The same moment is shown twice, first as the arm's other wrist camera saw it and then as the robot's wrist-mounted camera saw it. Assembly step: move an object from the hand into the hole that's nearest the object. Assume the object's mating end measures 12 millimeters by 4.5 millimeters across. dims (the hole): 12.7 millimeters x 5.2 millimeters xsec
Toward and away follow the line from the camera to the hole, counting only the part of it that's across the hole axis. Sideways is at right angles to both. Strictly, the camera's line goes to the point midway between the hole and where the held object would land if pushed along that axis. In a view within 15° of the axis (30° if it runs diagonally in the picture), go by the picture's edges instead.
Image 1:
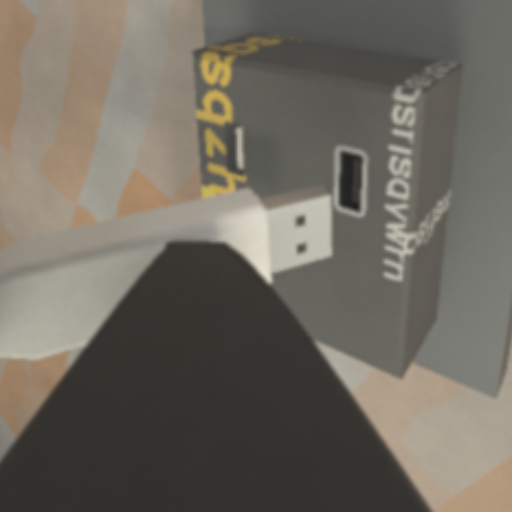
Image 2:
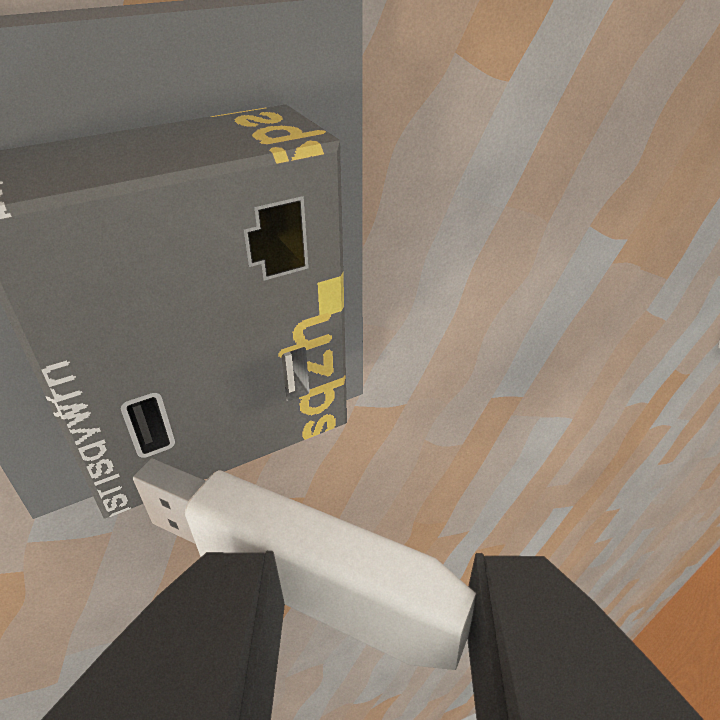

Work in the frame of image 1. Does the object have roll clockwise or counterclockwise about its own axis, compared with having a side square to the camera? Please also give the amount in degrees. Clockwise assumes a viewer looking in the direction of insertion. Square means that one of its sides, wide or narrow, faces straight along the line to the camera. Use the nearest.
Clockwise, 34°
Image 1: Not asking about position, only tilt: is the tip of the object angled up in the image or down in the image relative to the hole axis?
Down
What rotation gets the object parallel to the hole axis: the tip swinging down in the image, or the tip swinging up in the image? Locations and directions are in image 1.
Up
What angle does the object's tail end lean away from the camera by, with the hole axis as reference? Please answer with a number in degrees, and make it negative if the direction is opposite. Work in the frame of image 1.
+25
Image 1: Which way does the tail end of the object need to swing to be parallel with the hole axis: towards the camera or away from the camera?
Towards
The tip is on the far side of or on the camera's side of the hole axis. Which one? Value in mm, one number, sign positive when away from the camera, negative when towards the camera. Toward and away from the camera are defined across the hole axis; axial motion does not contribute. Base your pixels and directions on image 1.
-2
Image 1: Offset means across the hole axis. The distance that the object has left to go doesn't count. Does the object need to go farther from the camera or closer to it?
Farther from the camera, by 2 mm.
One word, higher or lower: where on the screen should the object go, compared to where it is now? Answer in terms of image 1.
higher
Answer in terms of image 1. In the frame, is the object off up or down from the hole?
down
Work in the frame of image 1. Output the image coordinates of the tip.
(326, 219)
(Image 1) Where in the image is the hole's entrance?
(350, 181)
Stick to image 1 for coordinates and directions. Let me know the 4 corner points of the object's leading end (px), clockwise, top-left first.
(320, 183), (331, 195), (332, 256), (321, 242)
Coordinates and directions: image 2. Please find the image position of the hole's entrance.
(149, 426)
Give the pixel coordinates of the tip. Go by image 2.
(151, 491)
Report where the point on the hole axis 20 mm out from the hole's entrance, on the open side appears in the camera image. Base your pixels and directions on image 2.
(179, 506)
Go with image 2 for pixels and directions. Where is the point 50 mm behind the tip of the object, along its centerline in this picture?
(443, 622)
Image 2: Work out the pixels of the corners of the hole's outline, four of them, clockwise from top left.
(125, 405), (155, 395), (170, 444), (143, 454)
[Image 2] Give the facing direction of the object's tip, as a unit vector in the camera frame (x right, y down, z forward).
[-0.89, -0.26, 0.37]
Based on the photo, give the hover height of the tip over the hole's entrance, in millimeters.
15 mm
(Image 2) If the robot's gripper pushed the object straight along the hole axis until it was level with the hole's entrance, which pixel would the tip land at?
(131, 432)
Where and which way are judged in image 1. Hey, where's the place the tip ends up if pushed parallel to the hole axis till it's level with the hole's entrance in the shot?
(364, 185)
